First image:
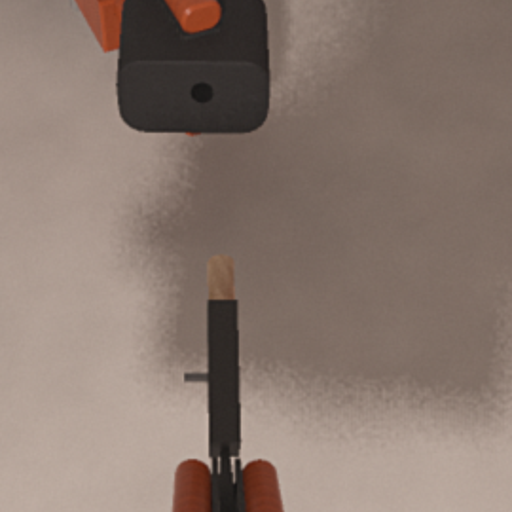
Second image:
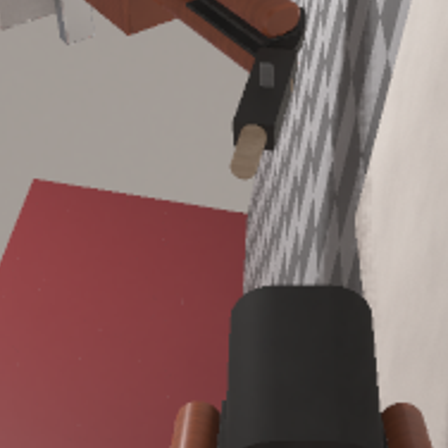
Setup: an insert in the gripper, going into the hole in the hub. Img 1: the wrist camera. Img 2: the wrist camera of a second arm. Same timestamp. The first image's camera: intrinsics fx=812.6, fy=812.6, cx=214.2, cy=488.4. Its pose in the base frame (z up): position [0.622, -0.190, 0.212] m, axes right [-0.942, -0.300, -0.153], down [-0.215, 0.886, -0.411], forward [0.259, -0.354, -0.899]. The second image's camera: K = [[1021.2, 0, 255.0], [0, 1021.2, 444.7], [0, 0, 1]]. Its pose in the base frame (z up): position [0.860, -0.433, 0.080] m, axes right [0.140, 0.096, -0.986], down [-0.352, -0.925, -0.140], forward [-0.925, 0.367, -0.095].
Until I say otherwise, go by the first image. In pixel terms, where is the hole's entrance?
(202, 92)

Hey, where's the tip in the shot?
(220, 261)

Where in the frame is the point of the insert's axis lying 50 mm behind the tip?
(225, 475)

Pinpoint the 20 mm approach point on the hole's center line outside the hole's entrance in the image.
(201, 145)

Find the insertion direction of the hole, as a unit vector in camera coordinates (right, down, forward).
[0.00, -0.89, 0.45]

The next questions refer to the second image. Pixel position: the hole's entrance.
(285, 385)

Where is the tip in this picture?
(243, 168)

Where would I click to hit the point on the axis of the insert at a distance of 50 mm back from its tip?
(282, 49)

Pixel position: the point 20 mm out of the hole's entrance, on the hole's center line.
(284, 303)

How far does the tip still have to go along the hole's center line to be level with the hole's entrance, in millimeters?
67 mm

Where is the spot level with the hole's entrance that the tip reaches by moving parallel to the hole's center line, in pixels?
(234, 402)

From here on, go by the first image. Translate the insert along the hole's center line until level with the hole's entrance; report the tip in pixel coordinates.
(219, 63)

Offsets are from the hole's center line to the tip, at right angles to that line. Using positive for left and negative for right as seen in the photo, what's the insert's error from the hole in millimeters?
-5 mm

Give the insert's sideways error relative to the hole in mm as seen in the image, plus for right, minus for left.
+5 mm

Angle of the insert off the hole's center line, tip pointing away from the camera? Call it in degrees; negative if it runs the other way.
-10

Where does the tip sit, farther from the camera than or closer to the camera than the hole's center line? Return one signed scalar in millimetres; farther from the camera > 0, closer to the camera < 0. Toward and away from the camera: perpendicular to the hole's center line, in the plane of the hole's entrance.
-9

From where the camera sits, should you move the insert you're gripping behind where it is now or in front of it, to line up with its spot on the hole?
Behind

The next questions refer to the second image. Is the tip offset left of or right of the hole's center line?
Left
